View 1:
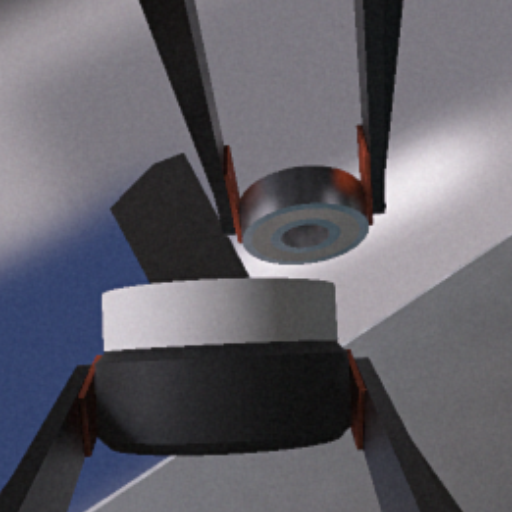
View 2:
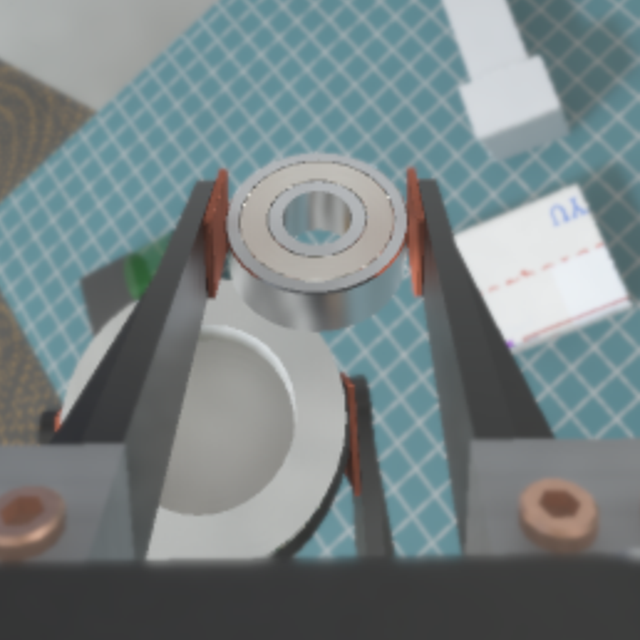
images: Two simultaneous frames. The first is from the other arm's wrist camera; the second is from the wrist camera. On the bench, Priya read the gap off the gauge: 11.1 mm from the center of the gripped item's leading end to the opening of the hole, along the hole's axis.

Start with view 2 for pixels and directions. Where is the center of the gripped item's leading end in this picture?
(318, 255)
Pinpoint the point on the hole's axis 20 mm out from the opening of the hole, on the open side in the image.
(196, 382)
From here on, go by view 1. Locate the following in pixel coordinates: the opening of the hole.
(218, 291)
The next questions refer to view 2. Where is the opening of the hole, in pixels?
(205, 415)
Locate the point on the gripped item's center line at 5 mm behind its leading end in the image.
(317, 231)
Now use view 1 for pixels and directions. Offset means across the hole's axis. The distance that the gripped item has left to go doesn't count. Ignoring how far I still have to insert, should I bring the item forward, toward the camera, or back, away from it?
I should bring it forward.
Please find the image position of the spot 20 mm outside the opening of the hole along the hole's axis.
(213, 170)
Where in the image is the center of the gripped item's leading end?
(305, 236)
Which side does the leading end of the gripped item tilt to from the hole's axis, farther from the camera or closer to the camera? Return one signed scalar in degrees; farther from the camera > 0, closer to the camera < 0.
-19
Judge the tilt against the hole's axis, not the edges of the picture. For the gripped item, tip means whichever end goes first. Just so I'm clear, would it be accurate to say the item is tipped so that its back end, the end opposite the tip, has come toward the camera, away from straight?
No
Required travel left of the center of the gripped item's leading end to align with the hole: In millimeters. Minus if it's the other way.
16
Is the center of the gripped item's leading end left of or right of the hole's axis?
Right
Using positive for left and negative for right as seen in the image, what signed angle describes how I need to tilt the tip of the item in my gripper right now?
3°
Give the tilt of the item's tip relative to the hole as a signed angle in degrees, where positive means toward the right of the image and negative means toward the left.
+3°
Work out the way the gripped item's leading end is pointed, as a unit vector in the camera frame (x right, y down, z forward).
[0.08, 0.92, -0.39]
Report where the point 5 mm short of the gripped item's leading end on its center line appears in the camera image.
(302, 213)
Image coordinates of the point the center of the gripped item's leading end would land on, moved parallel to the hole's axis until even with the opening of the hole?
(308, 295)
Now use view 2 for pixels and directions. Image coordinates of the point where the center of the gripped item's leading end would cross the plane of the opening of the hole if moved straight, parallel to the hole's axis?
(314, 282)
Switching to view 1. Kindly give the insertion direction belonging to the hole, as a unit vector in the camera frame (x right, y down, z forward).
[0.05, 1.00, -0.07]
